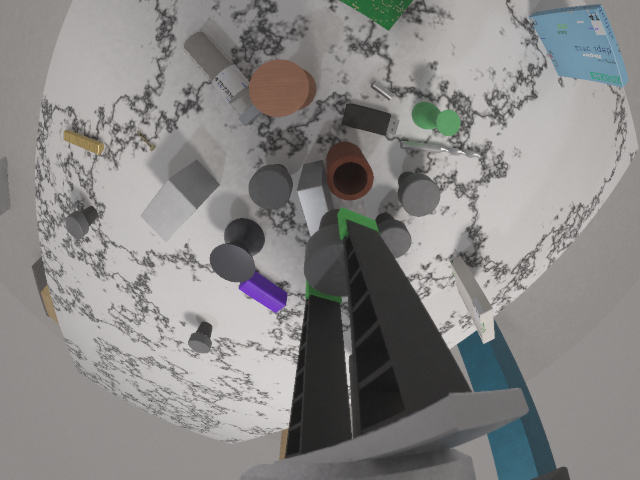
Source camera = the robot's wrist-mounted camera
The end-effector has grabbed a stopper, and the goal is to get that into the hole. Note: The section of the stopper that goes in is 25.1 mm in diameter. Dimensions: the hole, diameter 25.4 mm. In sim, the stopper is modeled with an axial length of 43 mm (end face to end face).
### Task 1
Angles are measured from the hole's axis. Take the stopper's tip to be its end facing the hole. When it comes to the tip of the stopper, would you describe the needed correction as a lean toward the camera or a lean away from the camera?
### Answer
Away

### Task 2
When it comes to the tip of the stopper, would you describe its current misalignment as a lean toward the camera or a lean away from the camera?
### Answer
Toward

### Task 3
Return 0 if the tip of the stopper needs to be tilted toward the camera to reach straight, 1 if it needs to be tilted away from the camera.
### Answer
1

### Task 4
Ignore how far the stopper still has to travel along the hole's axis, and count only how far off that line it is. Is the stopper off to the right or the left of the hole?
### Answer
It's off to the left.

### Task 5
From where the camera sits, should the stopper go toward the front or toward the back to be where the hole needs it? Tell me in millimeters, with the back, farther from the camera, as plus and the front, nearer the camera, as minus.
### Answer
-10.8 mm

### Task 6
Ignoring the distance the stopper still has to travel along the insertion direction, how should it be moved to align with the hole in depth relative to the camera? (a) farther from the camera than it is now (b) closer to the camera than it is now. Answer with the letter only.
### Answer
b

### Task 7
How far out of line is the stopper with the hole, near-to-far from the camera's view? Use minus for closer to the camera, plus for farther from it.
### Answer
+10.8 mm
